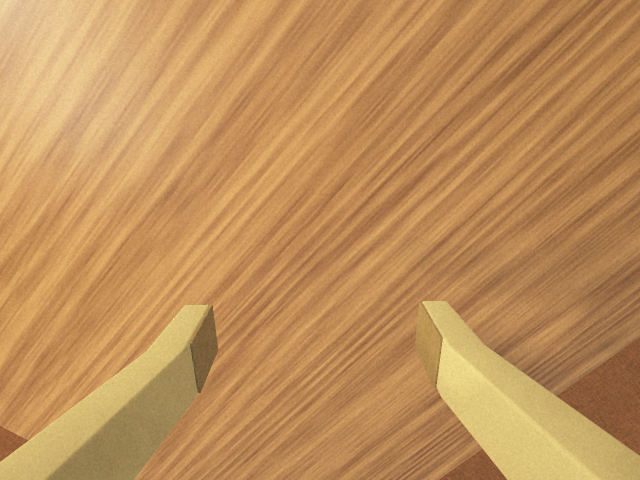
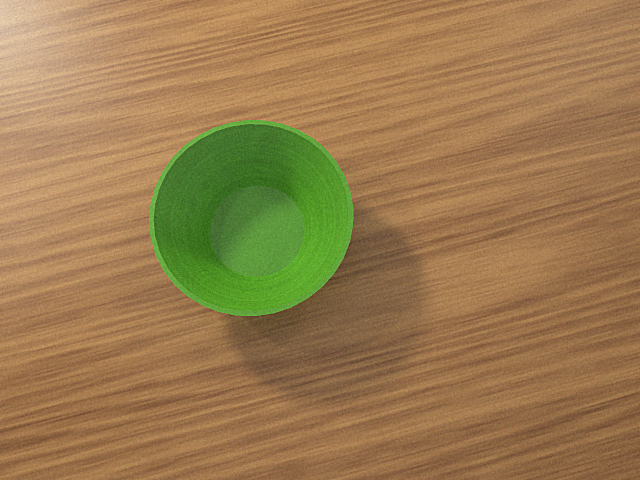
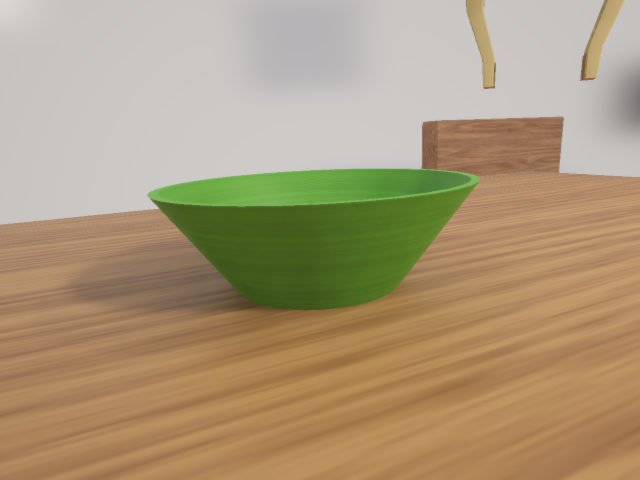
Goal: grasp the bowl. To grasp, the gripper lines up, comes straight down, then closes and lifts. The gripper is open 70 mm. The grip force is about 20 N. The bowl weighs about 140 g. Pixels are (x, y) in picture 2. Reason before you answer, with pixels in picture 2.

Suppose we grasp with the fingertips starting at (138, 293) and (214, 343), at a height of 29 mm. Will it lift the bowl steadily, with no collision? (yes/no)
Way in: clear.
Between the pads: nothing. They close 9 mm to the side of it.
Answer: no
